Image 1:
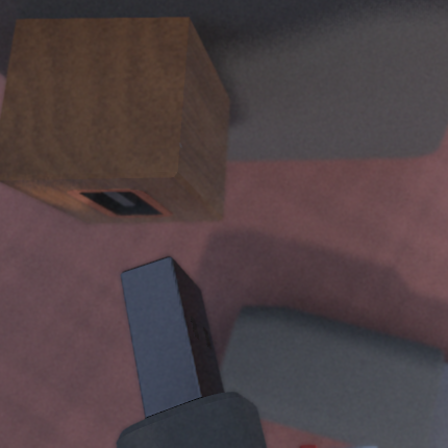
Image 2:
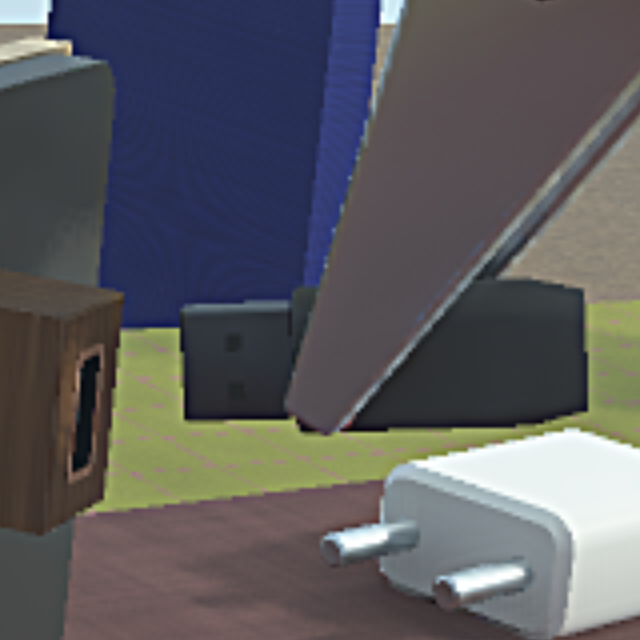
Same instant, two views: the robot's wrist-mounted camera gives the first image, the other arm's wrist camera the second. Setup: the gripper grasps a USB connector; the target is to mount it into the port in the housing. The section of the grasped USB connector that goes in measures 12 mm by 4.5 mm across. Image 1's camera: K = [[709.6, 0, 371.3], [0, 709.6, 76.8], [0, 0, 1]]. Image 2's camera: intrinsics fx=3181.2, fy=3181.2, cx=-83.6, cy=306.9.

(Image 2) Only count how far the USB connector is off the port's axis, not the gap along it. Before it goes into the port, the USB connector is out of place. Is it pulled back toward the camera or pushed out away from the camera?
Pushed out
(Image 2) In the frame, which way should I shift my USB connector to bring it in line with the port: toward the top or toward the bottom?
bottom
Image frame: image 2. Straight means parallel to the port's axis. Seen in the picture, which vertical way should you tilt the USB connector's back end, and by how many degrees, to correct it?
Down, 13°
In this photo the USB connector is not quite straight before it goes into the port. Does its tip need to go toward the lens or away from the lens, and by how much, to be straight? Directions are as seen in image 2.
Away from the lens, 15°
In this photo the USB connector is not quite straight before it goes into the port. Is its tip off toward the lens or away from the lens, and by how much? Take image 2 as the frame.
Toward the lens, 15°
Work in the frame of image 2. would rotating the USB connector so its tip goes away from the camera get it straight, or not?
yes
